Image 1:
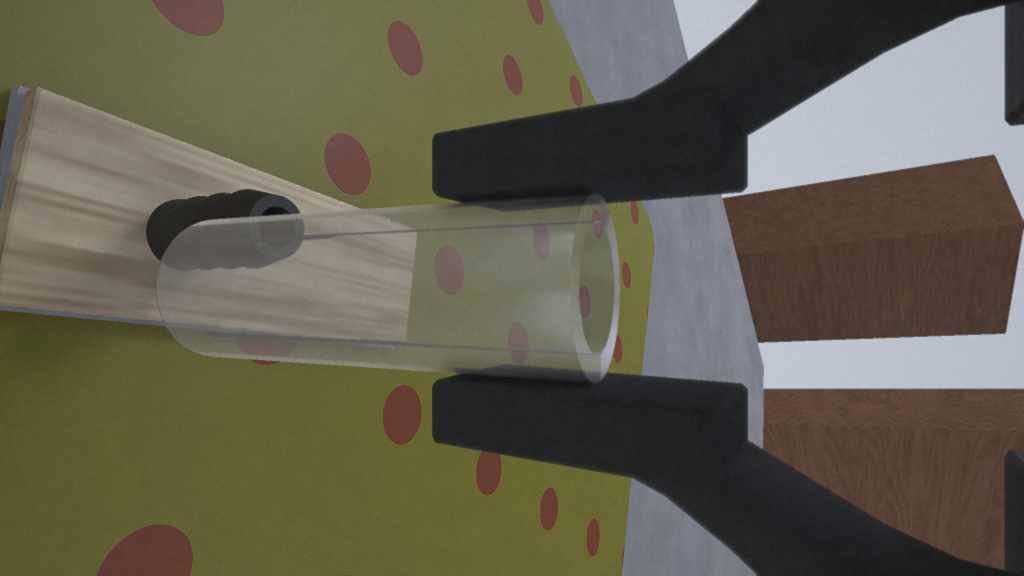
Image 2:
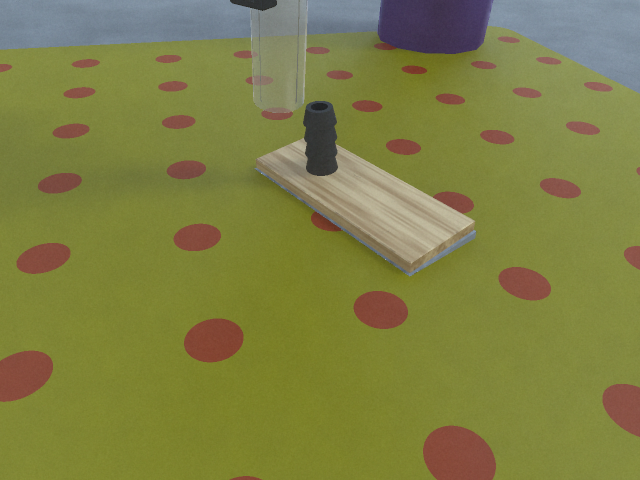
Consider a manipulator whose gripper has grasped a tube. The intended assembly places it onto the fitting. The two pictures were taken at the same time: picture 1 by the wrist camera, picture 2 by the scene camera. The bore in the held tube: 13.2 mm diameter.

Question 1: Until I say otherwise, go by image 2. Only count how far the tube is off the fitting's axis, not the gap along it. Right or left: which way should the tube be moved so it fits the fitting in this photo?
right
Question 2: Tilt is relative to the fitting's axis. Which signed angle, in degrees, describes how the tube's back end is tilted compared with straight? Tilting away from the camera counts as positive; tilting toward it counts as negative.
-5°
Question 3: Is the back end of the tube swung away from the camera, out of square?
No
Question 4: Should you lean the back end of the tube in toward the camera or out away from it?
away
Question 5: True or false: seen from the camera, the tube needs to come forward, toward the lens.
True
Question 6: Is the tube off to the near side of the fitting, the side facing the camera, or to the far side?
far
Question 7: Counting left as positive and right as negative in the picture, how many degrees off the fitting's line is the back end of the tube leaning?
-5°
